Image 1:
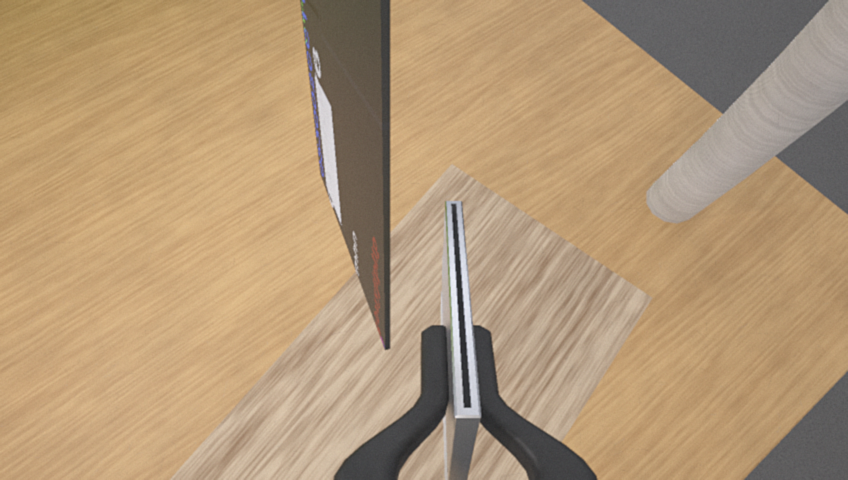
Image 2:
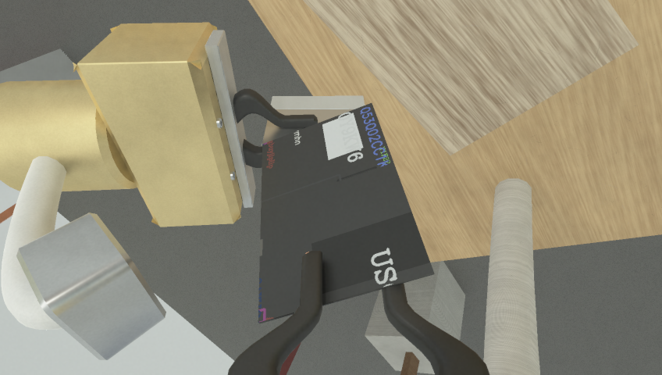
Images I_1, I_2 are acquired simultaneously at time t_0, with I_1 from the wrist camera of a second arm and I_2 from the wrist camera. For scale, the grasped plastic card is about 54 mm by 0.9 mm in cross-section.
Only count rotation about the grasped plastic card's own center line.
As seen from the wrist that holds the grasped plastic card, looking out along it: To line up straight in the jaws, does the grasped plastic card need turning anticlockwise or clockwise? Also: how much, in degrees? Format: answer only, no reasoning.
clockwise, 20°
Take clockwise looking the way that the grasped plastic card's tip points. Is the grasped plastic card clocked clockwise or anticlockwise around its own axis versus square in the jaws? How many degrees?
anticlockwise, 20°
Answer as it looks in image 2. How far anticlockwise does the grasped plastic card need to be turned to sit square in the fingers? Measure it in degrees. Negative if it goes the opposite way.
-20
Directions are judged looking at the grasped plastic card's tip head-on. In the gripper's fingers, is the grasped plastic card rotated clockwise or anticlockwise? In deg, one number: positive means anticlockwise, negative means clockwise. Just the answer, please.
-20
